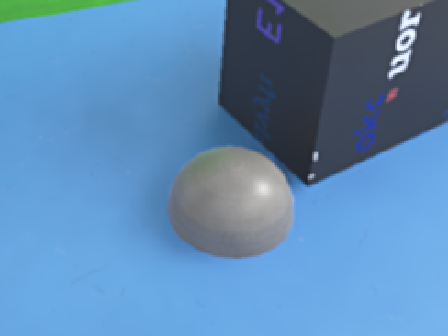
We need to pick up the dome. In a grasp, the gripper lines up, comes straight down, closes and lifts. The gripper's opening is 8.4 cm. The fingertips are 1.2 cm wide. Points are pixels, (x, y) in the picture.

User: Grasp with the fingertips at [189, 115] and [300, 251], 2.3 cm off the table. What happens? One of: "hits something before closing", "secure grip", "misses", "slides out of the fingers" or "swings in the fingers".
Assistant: slides out of the fingers
